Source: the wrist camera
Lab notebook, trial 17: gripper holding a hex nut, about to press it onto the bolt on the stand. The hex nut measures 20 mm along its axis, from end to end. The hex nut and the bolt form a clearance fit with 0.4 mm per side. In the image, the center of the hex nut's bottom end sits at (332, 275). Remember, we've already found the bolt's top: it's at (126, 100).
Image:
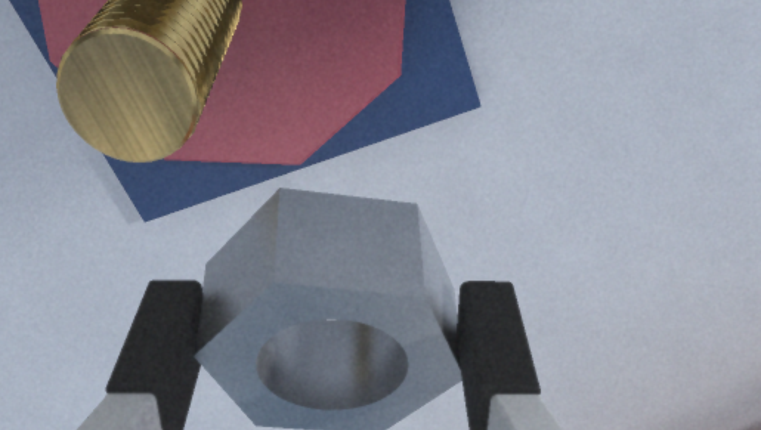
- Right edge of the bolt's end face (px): (191, 120)
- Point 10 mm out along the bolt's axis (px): (111, 125)
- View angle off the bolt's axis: 27°
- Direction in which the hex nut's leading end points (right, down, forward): [-0.03, -0.79, 0.62]
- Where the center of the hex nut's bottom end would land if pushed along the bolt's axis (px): (334, 247)
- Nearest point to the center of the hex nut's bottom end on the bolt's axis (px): (112, 123)
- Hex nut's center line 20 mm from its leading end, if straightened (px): (328, 344)
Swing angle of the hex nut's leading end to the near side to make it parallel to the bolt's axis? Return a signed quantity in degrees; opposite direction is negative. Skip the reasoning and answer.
-13
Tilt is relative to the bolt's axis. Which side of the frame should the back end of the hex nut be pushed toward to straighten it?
Left
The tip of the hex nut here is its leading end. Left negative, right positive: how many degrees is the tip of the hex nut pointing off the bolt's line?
-6°
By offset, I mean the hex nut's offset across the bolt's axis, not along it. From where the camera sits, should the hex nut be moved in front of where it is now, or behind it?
in front
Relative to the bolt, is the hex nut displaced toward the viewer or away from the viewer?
Away from the viewer
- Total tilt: 14°
